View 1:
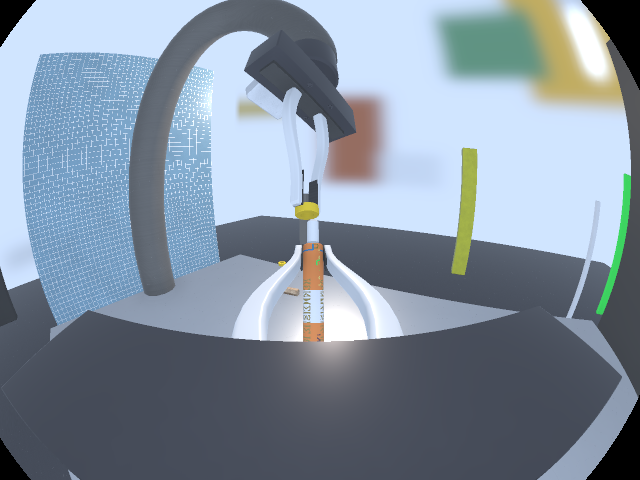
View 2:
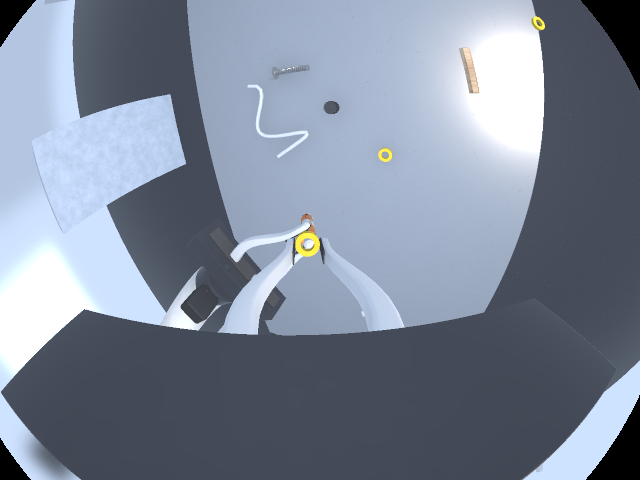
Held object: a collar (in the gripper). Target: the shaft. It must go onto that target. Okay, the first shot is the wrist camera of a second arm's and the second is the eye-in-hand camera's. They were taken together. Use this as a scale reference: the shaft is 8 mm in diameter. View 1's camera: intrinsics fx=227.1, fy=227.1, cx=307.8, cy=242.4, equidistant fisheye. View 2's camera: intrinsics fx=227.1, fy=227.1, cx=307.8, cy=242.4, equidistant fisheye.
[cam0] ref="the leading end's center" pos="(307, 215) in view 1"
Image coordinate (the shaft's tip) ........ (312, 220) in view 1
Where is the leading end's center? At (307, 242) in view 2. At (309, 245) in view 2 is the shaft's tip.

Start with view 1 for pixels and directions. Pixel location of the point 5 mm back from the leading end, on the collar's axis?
(306, 209)
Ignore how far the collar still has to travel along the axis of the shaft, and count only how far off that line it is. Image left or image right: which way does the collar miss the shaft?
Image left
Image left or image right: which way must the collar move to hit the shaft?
Image right
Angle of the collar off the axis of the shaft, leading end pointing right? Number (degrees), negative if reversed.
2
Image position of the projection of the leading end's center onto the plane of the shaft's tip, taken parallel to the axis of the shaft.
(307, 220)
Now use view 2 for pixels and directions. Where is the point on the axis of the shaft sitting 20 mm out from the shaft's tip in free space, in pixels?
(310, 255)
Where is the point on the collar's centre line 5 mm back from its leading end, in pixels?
(307, 244)
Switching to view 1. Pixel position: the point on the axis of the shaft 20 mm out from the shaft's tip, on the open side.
(312, 194)
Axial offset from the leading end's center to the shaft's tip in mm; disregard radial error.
3.9 mm
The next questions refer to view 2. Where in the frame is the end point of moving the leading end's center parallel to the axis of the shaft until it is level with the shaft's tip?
(307, 241)
